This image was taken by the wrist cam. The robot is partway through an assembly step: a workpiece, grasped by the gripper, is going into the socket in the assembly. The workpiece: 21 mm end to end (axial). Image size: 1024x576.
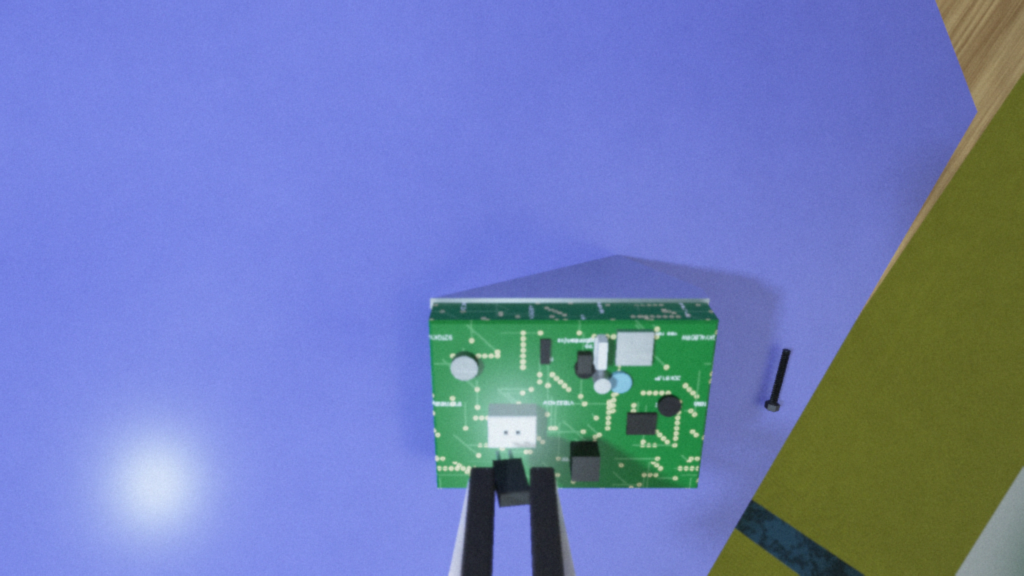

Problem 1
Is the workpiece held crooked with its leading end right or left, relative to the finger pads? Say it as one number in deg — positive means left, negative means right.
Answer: 9
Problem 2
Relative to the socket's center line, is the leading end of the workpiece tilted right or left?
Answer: Left
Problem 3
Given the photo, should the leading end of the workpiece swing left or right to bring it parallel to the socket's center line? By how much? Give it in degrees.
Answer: Right, 9 degrees
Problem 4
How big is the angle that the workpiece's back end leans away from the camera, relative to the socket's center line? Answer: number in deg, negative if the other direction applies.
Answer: -1
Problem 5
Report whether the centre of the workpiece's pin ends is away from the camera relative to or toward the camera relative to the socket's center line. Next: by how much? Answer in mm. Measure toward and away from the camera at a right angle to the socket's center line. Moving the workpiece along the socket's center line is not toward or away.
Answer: Toward, 0.1 mm
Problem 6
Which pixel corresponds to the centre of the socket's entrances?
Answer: (512, 432)
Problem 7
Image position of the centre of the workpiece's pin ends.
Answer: (503, 451)
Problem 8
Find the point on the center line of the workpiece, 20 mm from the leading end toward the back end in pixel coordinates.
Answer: (514, 497)
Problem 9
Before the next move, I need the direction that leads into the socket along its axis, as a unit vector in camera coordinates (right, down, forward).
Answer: [0.00, -0.37, 0.93]
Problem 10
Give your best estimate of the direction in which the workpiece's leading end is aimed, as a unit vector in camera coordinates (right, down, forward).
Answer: [-0.15, -0.35, 0.92]
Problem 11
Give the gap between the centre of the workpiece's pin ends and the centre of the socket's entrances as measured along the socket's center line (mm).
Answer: 9.3 mm
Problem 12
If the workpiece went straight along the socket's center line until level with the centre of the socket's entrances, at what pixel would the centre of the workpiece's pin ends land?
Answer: (503, 432)
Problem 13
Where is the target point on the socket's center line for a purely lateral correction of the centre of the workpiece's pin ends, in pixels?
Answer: (512, 451)
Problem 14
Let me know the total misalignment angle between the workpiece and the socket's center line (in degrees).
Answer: 9 degrees
